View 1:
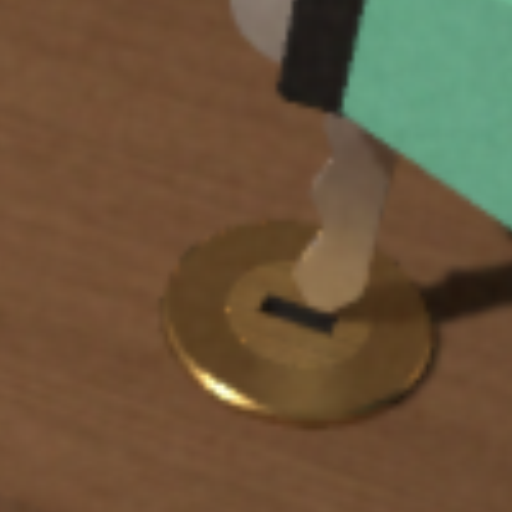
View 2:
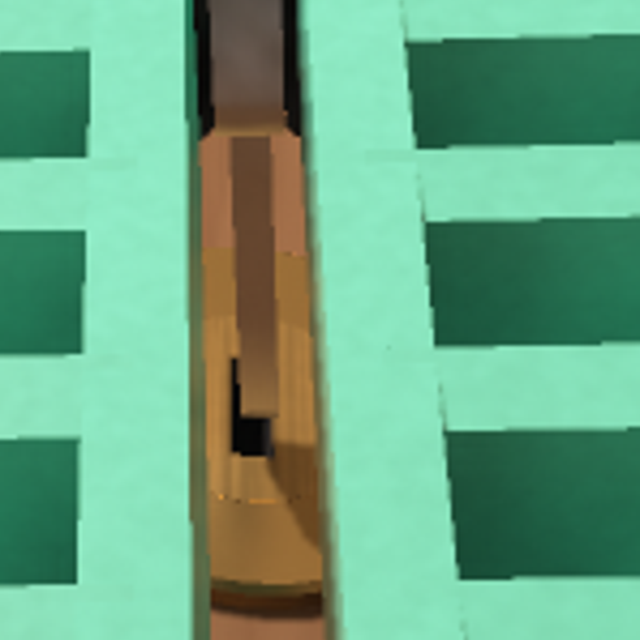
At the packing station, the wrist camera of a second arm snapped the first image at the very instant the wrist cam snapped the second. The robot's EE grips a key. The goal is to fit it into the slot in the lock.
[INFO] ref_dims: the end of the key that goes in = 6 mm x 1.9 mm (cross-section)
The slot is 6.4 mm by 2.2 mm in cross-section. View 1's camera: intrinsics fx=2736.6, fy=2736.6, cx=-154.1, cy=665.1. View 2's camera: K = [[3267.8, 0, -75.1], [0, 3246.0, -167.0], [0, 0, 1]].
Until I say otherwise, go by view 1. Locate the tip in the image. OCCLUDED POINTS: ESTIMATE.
(322, 300)
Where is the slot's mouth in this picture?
(298, 314)
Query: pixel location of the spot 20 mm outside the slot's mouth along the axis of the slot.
(344, 135)
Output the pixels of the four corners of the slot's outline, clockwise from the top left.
(266, 293), (338, 317), (331, 335), (258, 310)
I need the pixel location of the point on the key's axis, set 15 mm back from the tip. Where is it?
(349, 183)
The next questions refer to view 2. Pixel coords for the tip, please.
(259, 404)
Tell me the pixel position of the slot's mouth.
(251, 407)
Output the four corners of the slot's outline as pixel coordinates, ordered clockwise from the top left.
(230, 357), (273, 360), (273, 458), (229, 455)
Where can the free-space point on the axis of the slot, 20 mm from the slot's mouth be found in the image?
(295, 135)
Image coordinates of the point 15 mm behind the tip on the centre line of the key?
(252, 197)
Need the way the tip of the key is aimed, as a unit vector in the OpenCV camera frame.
[0.09, 0.76, 0.64]
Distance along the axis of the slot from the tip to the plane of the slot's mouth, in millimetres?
2.2 mm
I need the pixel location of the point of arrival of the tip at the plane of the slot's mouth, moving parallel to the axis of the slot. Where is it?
(255, 432)
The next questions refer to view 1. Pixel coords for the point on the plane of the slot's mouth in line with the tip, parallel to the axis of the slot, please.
(317, 319)
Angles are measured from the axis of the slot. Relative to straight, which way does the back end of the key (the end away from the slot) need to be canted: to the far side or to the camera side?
Far side
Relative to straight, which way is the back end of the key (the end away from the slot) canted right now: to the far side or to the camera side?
Camera side
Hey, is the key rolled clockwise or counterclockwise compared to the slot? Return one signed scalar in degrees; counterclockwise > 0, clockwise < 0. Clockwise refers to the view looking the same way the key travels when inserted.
1
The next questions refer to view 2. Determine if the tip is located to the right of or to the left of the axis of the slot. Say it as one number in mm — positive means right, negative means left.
0.4
